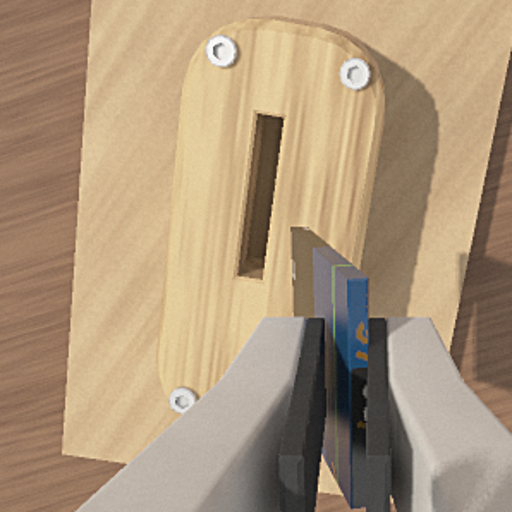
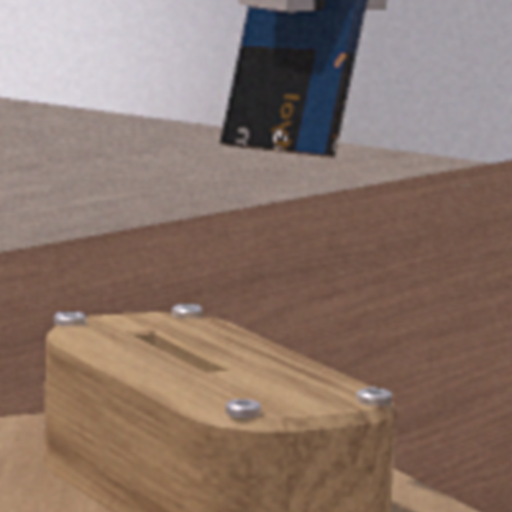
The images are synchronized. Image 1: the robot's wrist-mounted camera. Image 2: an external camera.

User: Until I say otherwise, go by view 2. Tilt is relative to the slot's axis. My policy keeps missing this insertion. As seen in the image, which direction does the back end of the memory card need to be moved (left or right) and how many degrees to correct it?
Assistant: Left, 9.2 degrees
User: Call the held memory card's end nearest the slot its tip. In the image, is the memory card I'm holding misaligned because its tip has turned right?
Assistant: No
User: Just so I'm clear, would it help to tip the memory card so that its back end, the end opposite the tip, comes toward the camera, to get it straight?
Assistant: Yes
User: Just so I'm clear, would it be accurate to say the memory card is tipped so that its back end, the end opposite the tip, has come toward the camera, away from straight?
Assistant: No
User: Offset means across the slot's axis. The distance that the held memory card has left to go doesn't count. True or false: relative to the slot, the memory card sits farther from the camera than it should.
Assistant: False
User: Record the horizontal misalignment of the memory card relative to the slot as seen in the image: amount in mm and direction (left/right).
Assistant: 12 mm right
